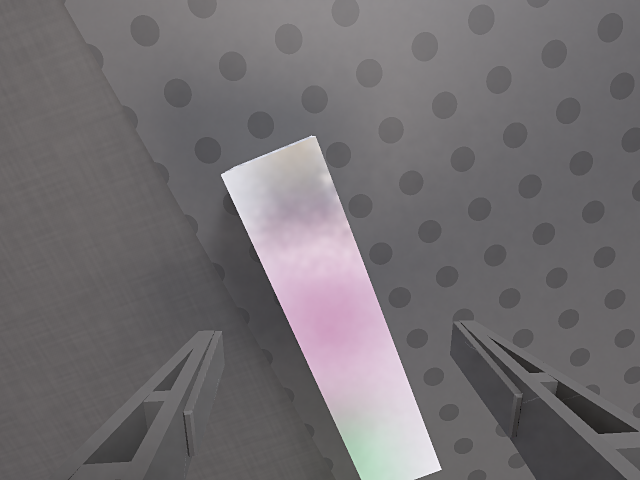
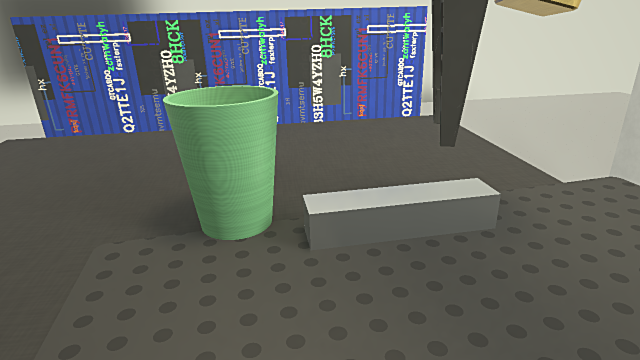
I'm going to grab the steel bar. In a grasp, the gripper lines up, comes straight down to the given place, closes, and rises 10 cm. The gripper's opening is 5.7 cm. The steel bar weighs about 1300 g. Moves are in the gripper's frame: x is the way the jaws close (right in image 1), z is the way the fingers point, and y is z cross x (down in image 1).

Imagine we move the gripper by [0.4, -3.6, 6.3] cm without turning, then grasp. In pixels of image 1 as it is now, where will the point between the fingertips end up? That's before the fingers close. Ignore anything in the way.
[332, 172]

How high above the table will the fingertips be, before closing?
1.8 cm

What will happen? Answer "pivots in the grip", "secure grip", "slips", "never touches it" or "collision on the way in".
collision on the way in

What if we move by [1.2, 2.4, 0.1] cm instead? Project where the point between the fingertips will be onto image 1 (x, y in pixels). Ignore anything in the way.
[382, 417]
